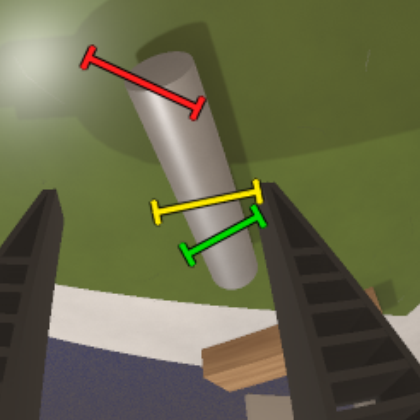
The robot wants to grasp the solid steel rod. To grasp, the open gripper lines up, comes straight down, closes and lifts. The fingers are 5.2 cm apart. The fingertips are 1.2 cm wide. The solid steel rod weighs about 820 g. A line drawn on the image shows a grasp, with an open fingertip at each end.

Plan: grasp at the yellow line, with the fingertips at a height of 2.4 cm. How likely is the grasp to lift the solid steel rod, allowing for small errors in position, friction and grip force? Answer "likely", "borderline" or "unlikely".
unlikely
